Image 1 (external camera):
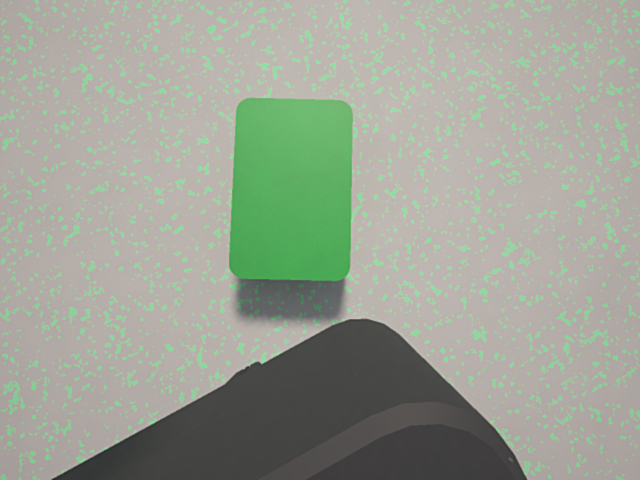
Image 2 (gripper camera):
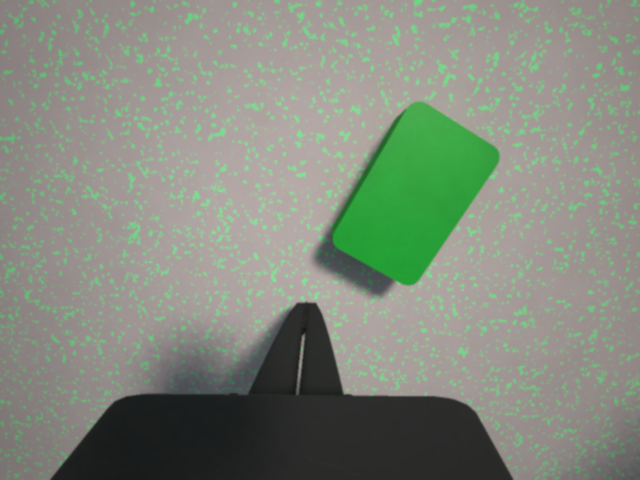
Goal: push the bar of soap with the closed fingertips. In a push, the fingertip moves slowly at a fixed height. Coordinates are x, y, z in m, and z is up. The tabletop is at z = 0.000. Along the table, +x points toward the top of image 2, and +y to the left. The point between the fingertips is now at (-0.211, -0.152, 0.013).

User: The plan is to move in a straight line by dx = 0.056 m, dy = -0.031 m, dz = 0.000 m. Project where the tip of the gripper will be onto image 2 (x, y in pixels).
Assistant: (363, 206)

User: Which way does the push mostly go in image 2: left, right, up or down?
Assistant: up

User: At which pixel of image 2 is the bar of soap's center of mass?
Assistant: (406, 198)

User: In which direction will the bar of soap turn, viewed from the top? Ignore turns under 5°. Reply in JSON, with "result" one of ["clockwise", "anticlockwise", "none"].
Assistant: {"result": "clockwise"}
